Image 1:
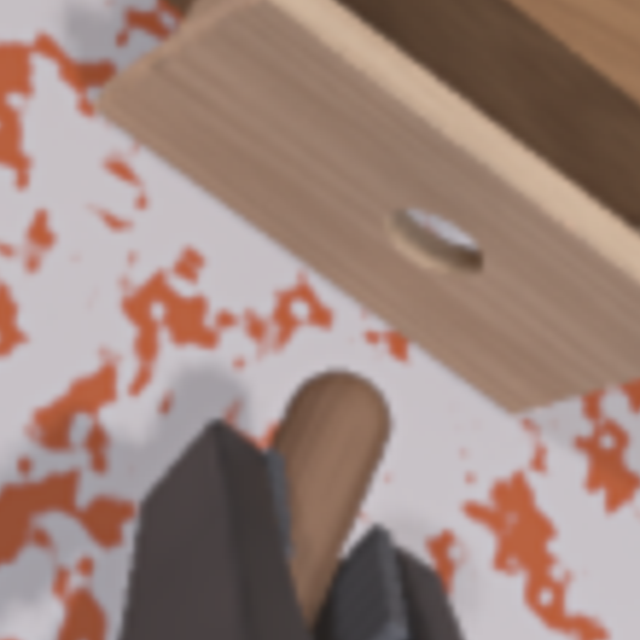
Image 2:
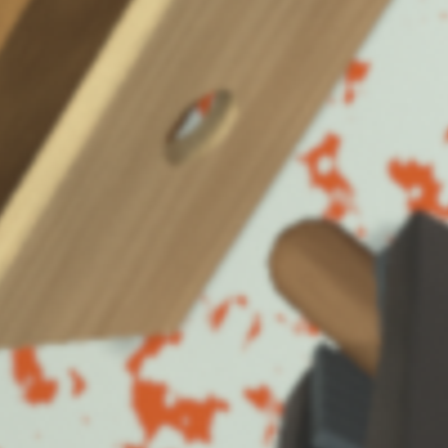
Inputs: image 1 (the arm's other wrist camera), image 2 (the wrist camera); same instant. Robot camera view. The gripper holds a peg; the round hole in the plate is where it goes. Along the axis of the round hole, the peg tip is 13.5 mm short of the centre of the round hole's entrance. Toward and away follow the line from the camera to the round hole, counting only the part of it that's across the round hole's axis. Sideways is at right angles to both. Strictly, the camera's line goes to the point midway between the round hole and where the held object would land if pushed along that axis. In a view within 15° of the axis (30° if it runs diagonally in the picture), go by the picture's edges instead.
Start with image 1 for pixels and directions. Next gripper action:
Swing the peg's tail end 4.0 degrees left, pivoting on its tip. Shift the peg 2.0 mm to the far side. Then guide it straight in.
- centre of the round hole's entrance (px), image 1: [433, 243]
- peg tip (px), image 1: [357, 378]
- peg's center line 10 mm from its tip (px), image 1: [305, 499]
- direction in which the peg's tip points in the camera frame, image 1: [0.38, -0.82, 0.43]
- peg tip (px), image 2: [283, 237]
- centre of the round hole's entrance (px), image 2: [200, 128]
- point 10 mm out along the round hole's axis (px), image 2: [274, 200]
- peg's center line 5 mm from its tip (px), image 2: [324, 272]
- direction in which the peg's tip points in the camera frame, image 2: [-0.71, -0.52, 0.48]
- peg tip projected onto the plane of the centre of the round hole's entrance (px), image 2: [182, 137]
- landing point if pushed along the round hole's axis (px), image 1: [434, 230]
